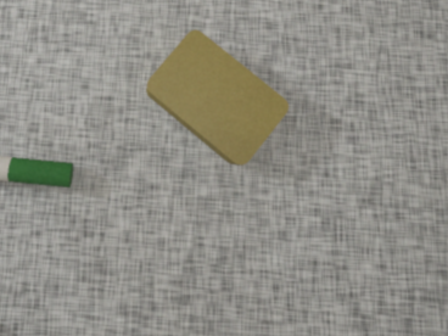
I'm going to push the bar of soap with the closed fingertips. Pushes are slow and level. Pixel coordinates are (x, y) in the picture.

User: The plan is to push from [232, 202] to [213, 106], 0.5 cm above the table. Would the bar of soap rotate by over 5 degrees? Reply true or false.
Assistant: true
